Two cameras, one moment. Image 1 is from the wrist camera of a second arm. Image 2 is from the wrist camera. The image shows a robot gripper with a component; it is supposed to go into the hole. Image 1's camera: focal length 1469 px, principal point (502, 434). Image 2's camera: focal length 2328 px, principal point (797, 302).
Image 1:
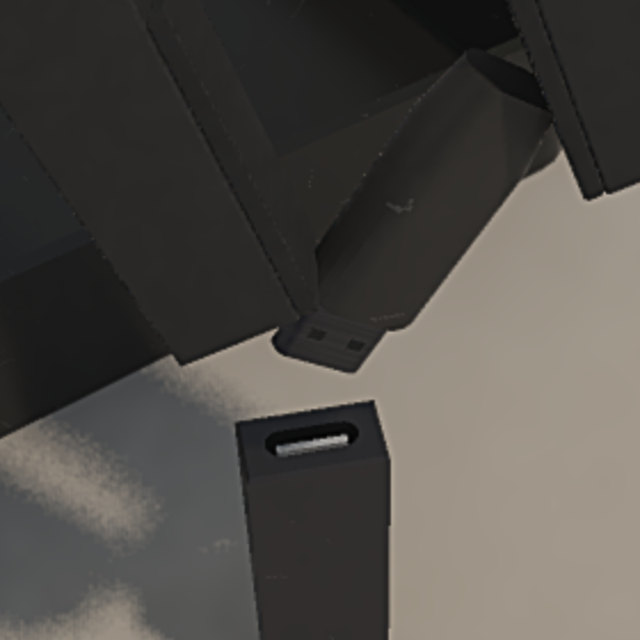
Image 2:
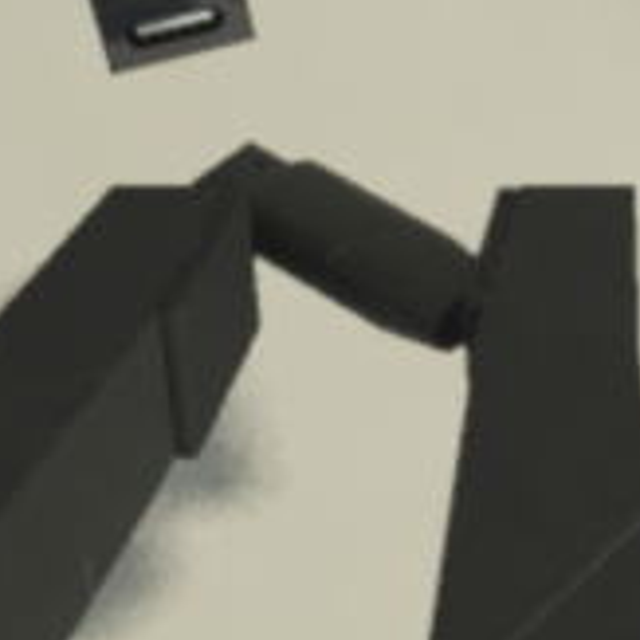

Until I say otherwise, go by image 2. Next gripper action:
Tilt the component's rear end 31 degrees left, pivoting on its tip. Move the component 4.1 mm towards the camera. Then guide it straight in.
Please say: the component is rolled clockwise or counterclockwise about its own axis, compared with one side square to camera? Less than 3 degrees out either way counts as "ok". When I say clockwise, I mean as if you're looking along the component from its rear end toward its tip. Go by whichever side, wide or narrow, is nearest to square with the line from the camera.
clockwise
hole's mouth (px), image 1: (311, 438)
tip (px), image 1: (314, 356)
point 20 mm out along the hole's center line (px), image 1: (303, 286)
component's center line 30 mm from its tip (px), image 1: (513, 80)
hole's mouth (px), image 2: (176, 27)
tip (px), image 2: (220, 171)
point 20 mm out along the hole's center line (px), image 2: (220, 165)
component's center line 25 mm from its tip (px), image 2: (426, 288)
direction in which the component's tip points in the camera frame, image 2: [-0.79, -0.41, 0.45]
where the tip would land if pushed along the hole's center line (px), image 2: (186, 62)
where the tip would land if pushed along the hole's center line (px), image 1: (319, 472)
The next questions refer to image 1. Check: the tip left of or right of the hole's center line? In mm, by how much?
right, 0.6 mm
